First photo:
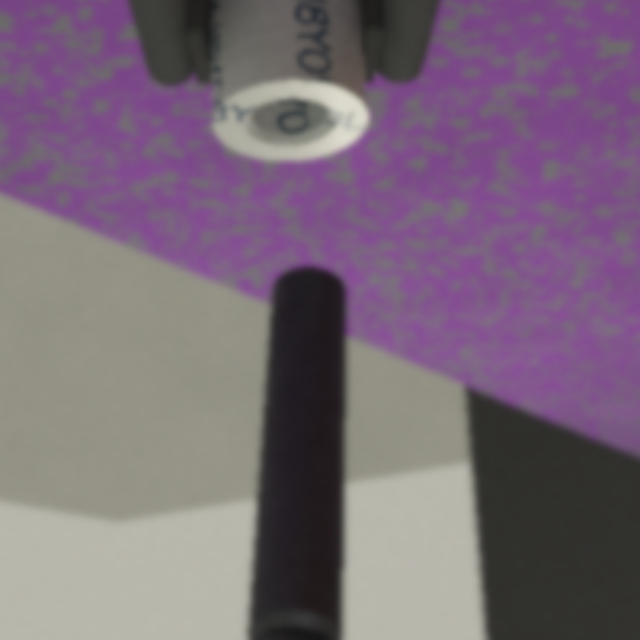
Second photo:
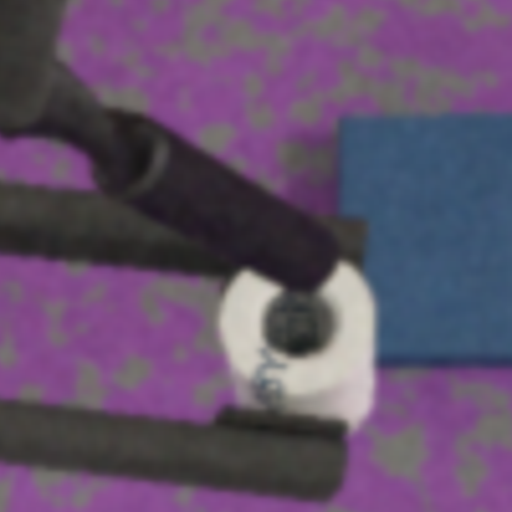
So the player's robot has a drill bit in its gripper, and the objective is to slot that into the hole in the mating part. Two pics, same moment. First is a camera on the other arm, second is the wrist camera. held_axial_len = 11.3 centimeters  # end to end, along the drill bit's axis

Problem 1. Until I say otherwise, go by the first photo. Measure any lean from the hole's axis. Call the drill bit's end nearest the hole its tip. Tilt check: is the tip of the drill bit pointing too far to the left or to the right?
right
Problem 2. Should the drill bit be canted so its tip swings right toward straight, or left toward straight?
Left
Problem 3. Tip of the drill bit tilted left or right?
Right
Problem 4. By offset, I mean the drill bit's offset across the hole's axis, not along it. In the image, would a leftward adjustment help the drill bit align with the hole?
Yes
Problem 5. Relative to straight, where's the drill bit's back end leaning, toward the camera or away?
It's leaning toward the camera.
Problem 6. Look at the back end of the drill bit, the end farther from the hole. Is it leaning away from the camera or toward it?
Toward it
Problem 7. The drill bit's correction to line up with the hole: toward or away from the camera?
Toward
